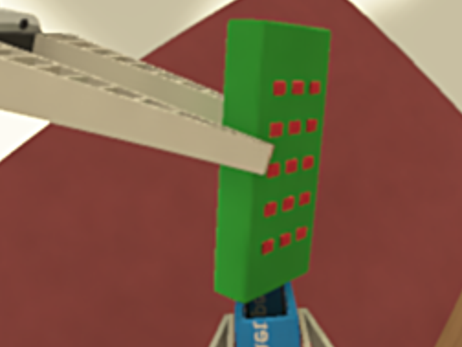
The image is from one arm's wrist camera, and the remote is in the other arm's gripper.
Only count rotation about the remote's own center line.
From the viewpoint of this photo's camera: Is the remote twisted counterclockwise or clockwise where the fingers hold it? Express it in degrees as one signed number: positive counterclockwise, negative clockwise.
-23
